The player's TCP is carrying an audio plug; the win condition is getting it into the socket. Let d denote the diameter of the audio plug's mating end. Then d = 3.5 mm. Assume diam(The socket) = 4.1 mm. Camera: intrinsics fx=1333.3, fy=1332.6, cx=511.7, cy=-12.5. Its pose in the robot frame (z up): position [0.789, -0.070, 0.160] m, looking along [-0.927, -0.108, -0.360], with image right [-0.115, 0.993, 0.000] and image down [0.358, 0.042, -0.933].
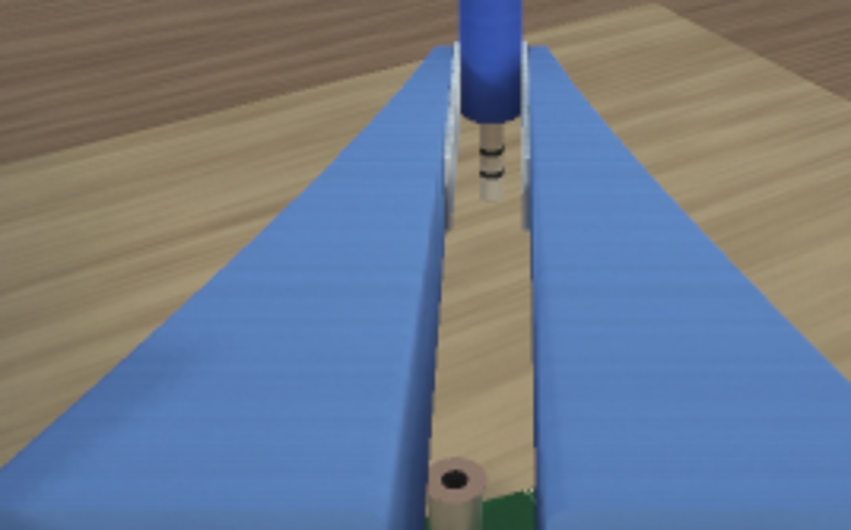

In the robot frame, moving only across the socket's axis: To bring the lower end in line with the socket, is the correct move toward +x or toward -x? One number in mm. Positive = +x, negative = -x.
7
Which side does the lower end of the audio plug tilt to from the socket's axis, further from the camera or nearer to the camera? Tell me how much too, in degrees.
0°
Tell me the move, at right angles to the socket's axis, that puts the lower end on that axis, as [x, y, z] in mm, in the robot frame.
[6.9, -4.9, 0.0]
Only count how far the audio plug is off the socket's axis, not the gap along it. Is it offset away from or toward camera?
Away
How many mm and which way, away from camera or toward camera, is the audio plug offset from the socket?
6 mm away from the camera.
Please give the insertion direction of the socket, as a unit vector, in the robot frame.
[0.00, 0.00, -1.00]
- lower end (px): (491, 199)
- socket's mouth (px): (454, 480)
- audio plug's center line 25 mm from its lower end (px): (490, 37)
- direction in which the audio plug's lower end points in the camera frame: [0.00, 0.93, 0.36]
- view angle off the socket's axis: 49°
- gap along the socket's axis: 44 mm
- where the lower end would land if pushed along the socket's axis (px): (493, 451)
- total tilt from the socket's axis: 0°
